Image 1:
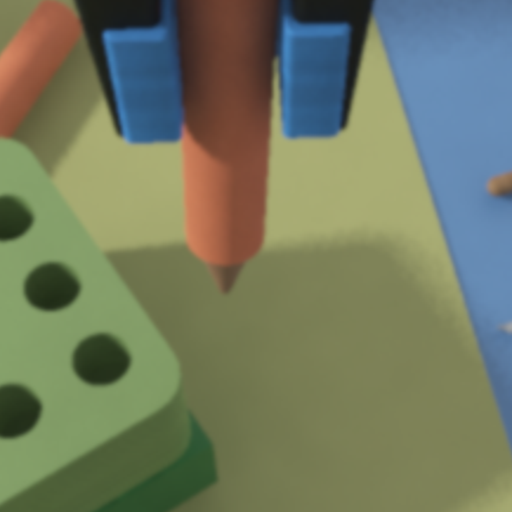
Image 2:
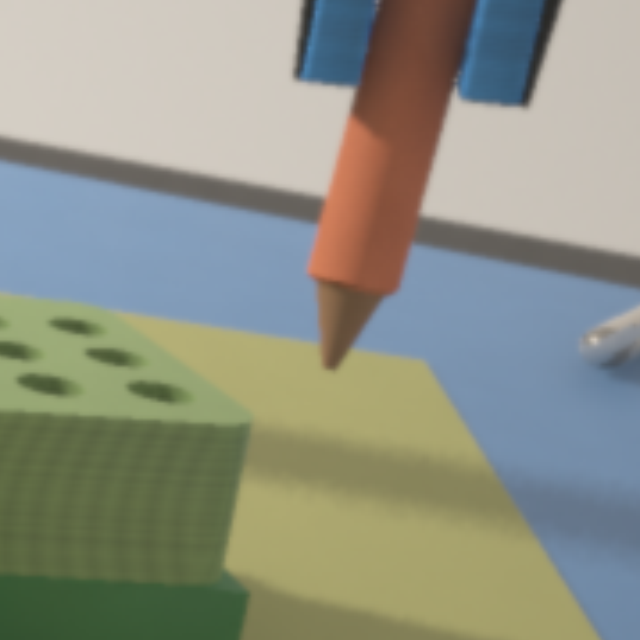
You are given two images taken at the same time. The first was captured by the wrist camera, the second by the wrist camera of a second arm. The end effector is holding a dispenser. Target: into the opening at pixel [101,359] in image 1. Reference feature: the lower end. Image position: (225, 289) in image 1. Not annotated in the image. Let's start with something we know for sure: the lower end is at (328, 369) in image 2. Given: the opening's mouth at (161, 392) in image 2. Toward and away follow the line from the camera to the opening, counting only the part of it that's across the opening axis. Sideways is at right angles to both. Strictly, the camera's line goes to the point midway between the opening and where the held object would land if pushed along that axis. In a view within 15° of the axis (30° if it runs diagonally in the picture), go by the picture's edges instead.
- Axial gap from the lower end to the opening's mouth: 8 mm
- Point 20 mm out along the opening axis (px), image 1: (84, 310)
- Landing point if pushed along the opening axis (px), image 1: (226, 308)
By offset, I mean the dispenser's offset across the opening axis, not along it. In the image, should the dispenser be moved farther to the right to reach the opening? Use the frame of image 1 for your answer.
No
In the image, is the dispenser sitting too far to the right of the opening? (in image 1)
Yes
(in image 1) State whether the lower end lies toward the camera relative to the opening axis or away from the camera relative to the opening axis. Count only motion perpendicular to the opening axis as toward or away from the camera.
Away
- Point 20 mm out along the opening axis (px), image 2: (180, 288)
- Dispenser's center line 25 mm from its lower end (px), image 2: (364, 235)
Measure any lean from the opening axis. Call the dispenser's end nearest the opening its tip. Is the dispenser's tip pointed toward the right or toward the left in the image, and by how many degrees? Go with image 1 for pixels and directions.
Toward the left, 4°
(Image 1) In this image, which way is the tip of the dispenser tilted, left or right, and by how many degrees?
Left, 4 degrees
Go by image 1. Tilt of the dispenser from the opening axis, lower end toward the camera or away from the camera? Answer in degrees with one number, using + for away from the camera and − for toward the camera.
-7
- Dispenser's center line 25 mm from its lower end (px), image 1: (225, 202)
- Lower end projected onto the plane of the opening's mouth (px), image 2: (320, 409)
